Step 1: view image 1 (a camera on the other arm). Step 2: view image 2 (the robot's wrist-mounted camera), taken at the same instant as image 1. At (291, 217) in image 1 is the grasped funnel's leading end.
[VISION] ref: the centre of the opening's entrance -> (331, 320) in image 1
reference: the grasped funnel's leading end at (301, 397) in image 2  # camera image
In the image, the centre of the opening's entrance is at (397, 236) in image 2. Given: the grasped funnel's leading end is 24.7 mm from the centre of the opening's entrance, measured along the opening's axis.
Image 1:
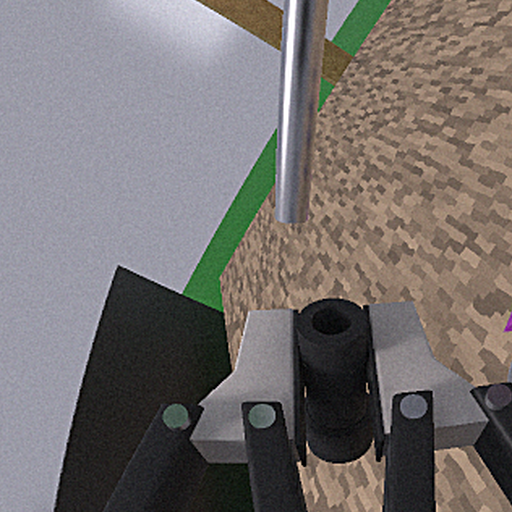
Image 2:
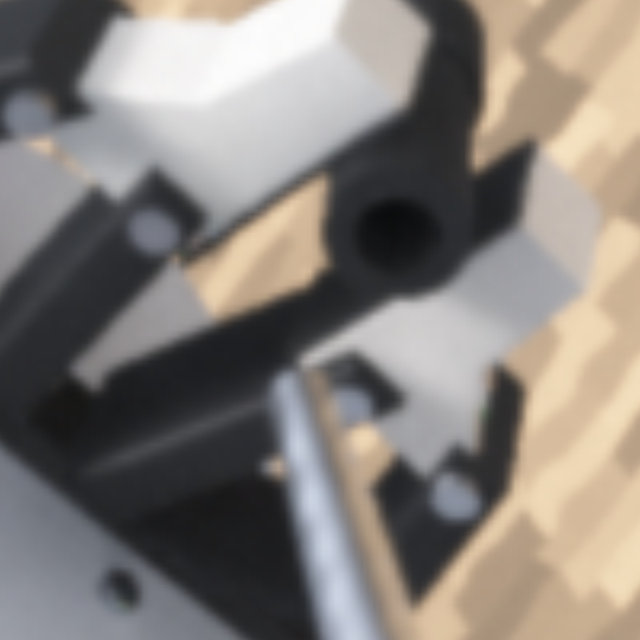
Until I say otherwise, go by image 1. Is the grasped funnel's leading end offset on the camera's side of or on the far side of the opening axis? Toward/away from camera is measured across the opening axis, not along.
Camera's side
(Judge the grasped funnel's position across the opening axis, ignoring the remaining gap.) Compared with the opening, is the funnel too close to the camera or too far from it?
Too close
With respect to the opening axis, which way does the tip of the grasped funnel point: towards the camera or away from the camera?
Towards
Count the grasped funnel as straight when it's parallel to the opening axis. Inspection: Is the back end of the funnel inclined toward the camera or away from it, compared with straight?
The back end is inclined 10° away from the camera.
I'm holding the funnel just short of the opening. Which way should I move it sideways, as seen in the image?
Right.
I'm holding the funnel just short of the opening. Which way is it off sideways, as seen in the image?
Left.
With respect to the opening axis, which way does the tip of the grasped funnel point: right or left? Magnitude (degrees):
Left, 8°
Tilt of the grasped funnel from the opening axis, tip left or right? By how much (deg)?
Left, 8°
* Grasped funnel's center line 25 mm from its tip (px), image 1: (302, 43)
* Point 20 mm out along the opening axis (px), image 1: (326, 228)
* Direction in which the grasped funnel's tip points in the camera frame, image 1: [-0.09, 0.94, 0.34]
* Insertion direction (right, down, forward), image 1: [0.03, 0.86, 0.51]
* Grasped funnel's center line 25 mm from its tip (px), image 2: (364, 615)
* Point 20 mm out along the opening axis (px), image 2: (390, 371)
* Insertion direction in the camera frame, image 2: [-0.05, -0.63, 0.78]
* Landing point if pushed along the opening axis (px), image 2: (320, 227)
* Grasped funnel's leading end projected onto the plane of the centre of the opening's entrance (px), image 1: (304, 338)
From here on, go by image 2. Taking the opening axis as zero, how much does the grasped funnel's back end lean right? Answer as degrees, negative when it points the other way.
12
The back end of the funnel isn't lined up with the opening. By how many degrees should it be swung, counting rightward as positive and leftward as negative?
-12°
